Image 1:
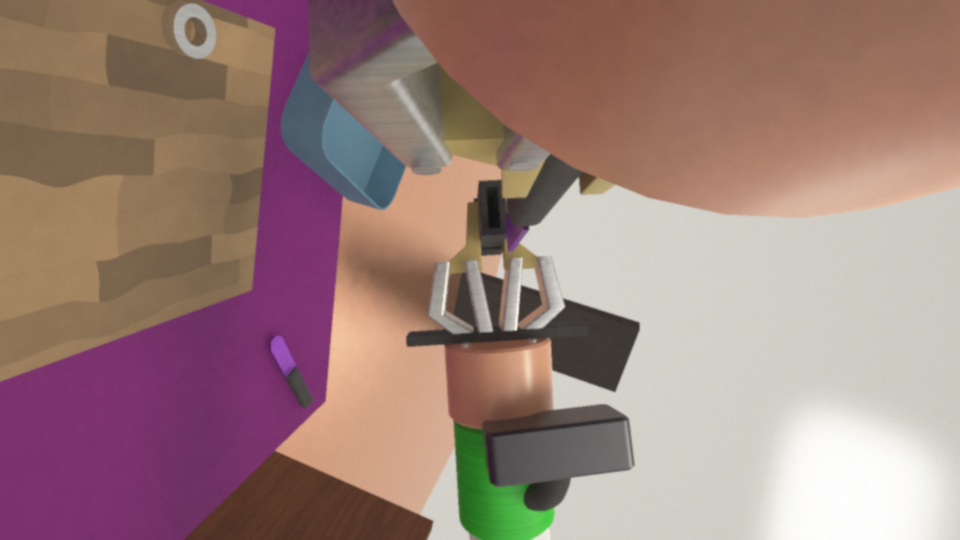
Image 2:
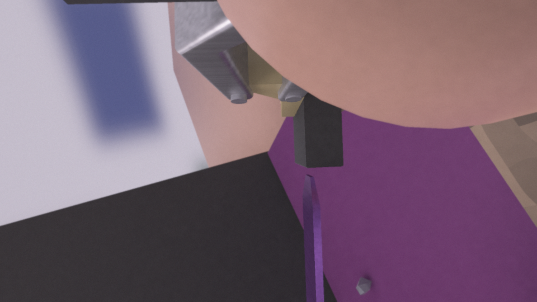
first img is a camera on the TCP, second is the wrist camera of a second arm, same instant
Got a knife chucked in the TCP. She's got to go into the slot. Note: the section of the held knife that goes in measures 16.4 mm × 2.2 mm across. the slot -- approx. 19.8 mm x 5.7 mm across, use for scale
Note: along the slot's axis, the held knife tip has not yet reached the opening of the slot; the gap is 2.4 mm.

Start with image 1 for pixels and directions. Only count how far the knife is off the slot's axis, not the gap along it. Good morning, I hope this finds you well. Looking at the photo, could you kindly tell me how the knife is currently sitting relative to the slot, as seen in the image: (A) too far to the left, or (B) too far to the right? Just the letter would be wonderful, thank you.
B

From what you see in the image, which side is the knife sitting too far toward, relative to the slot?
The right

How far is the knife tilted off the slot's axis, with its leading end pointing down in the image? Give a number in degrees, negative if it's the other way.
0

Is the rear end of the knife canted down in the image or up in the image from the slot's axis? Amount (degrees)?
0 deg

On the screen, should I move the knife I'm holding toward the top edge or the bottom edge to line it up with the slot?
top

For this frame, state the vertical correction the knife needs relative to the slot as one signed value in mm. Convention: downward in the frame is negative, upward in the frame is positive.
+14.2 mm

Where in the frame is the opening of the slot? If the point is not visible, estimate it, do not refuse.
(493,207)

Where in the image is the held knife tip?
(507,236)

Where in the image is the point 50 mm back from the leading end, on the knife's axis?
(520,212)

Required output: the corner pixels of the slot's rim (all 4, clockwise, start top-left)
(486,186), (498,186), (500,227), (488,228)

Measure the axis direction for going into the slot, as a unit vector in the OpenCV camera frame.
[-0.03, 0.09, 1.00]

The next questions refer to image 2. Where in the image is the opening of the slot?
(316,164)

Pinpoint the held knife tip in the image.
(309,175)

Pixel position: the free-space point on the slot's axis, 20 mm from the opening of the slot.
(318,217)

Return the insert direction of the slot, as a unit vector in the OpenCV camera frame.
[-0.04, -1.00, -0.01]

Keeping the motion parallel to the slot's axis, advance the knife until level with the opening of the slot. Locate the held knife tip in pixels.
(309,168)

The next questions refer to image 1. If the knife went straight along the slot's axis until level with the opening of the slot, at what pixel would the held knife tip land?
(507,237)
